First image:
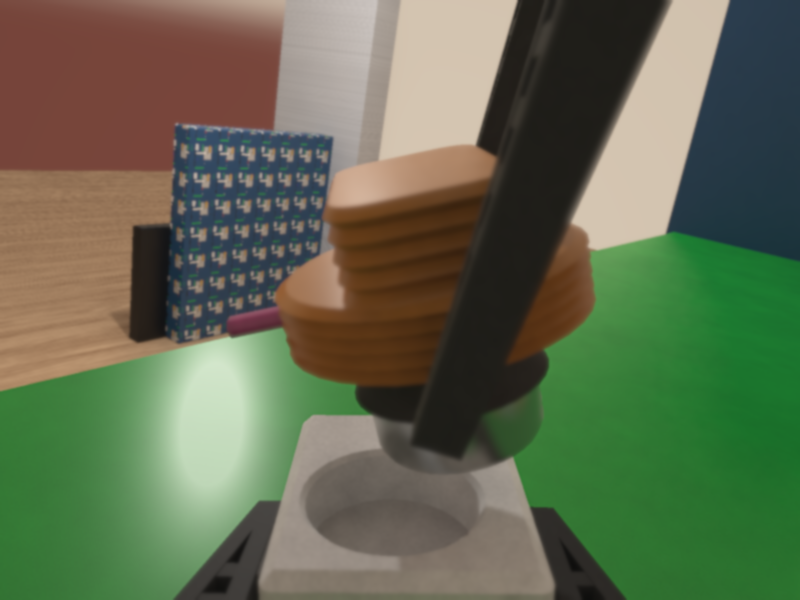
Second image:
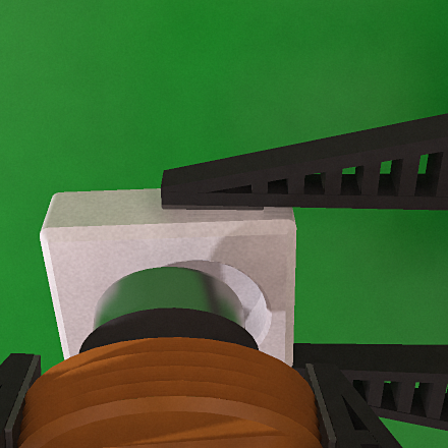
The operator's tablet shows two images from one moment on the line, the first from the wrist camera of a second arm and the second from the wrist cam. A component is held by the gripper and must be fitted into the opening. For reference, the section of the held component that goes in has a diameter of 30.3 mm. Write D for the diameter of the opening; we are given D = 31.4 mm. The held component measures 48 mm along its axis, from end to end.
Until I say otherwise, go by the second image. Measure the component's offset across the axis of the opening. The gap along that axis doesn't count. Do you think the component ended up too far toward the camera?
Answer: Yes
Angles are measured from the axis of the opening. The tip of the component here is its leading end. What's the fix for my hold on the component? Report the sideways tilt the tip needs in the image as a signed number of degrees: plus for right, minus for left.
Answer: 3°
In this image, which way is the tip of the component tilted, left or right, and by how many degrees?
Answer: Left, 3 degrees
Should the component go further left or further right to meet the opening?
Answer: right
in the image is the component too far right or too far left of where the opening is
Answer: too far left
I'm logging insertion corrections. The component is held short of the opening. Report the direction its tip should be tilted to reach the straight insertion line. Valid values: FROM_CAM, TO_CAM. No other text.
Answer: FROM_CAM
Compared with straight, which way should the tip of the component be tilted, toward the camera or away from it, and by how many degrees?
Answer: Away from the camera, 12°
